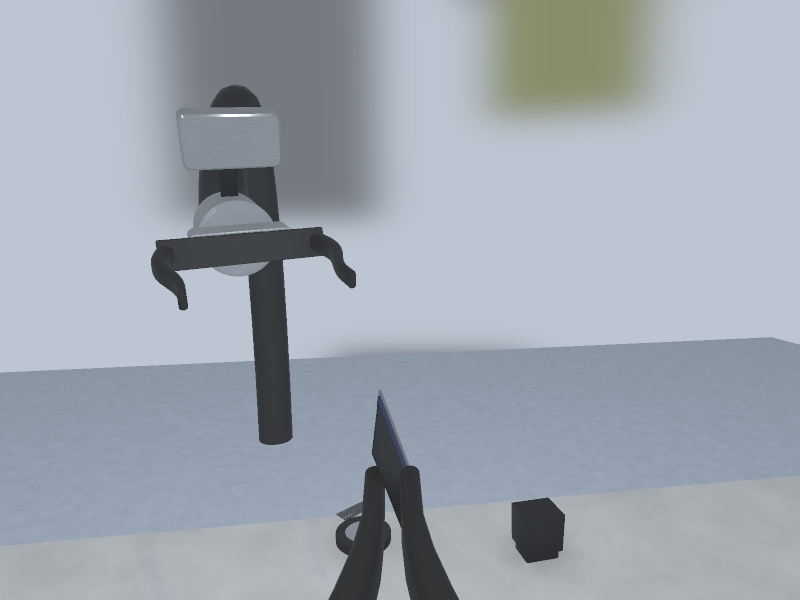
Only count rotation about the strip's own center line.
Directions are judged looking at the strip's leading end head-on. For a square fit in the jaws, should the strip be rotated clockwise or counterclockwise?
Counterclockwise
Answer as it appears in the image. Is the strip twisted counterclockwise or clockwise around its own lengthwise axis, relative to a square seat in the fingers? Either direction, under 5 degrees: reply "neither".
Counterclockwise
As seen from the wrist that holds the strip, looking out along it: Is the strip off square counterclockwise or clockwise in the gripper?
Counterclockwise
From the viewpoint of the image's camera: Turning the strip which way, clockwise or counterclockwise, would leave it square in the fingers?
Clockwise
